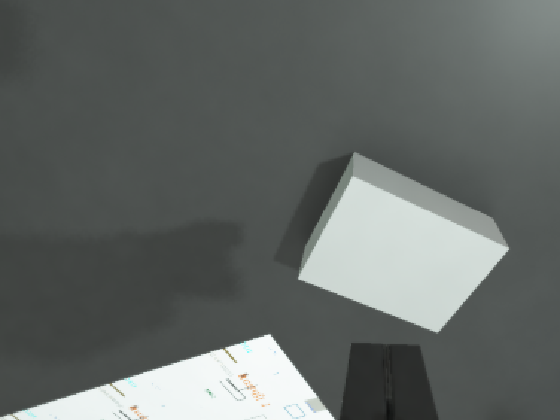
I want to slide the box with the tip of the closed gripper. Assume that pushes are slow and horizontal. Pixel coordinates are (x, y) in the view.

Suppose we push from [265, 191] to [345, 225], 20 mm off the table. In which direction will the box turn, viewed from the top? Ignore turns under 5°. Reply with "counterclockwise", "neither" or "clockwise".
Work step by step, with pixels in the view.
In the view, it goes mostly right.
The center of mass is at [398, 247]. Projected to the push's height, it's at [399, 251].
The push's line passes through the center of mass.
Pushing right, through the center of mass, slides it with almost no turn.
Answer: neither
